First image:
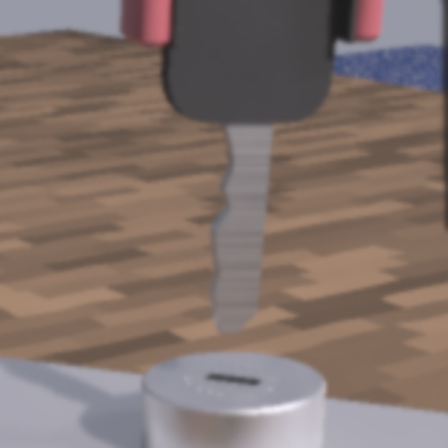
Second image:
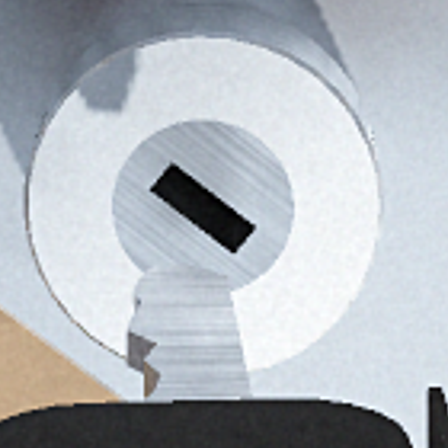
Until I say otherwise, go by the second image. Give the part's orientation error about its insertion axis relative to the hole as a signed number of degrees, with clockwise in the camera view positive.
-39°
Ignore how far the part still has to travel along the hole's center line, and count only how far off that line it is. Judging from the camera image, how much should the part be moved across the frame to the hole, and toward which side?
1.9 mm toward the right
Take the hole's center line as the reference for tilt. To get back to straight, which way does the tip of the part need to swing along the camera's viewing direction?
Toward the camera
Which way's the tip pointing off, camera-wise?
Away from the camera.
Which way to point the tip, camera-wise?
Toward the camera.
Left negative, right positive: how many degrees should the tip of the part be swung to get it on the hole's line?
4°
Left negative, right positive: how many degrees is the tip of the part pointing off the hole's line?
-4°
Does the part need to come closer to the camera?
Yes.
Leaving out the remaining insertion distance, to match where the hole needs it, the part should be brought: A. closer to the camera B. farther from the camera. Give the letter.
A
